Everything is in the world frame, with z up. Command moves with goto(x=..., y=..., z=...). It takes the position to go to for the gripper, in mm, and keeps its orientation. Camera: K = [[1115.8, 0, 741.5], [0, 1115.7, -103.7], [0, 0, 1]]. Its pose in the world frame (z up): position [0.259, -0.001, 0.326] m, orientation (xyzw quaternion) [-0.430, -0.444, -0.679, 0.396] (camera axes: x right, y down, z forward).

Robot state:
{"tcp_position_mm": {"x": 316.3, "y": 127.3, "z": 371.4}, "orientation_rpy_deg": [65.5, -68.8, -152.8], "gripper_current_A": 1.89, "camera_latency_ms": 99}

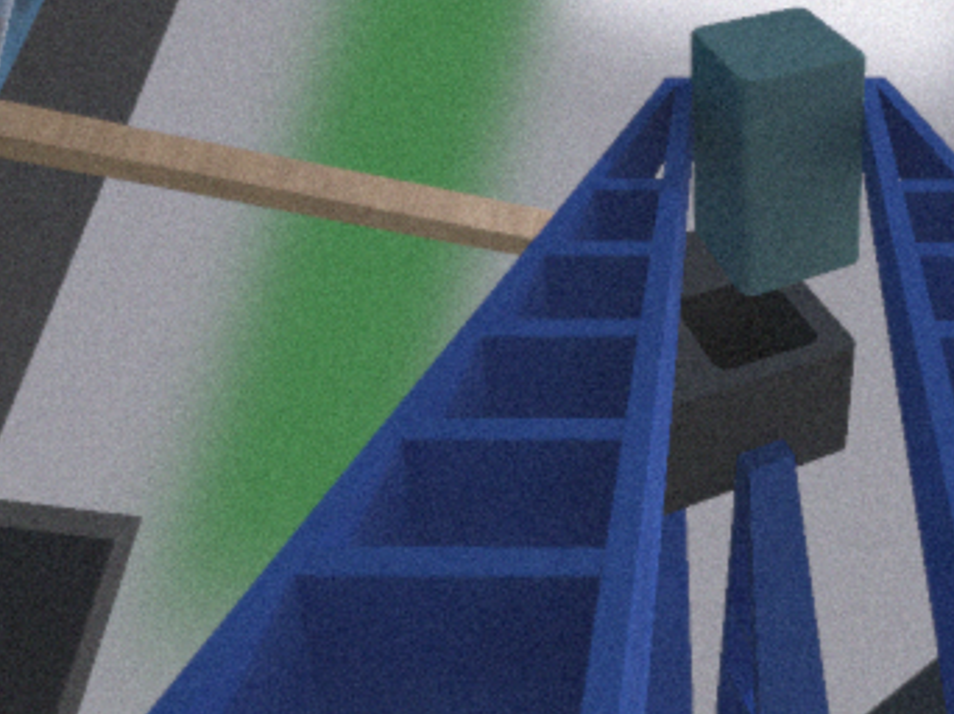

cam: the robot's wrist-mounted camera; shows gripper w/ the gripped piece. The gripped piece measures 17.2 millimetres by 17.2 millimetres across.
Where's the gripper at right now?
{"x": 316.3, "y": 127.3, "z": 371.4}
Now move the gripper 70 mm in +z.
goto(x=316.3, y=127.3, z=441.4)
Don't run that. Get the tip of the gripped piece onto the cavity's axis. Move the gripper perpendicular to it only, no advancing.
goto(x=315.9, y=150.7, z=372.6)
